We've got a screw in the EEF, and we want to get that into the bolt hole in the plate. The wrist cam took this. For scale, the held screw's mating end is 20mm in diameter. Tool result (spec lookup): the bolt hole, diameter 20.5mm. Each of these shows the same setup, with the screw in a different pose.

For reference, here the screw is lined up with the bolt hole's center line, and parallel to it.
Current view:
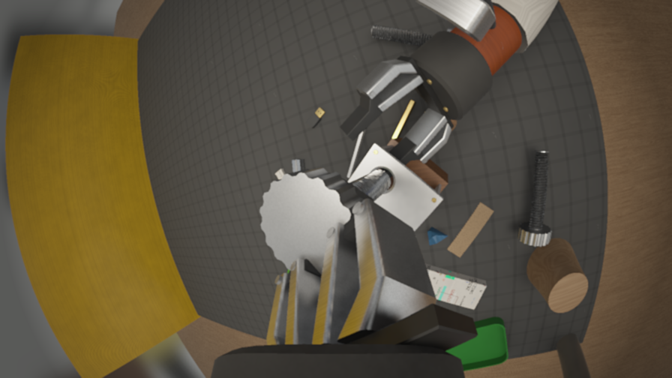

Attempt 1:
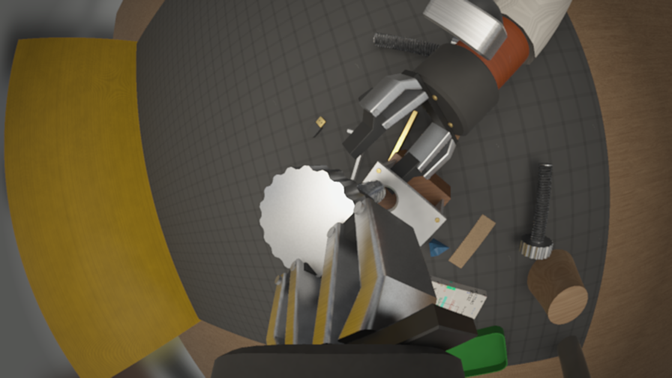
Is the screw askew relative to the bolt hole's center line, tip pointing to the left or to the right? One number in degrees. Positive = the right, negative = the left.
-2
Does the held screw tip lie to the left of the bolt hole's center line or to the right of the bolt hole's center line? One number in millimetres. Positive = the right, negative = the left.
-8.4
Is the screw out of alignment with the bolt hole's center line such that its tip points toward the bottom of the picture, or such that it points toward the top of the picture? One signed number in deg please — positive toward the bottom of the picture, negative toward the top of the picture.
6
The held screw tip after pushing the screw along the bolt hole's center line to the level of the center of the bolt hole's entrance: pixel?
[375, 190]
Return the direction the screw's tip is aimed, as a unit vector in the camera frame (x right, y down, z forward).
[0.40, -0.11, 0.91]
